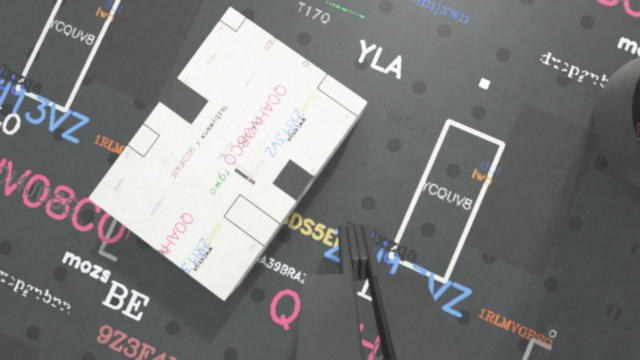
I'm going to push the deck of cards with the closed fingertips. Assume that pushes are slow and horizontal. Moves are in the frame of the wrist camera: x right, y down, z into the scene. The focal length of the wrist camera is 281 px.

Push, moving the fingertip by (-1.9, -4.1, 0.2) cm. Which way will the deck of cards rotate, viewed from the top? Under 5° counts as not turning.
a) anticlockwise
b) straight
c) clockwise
a

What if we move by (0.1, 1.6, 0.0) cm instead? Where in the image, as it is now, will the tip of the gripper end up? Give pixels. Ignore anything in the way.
(356, 274)

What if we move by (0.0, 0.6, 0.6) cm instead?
(351, 245)

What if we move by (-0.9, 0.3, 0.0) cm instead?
(329, 240)
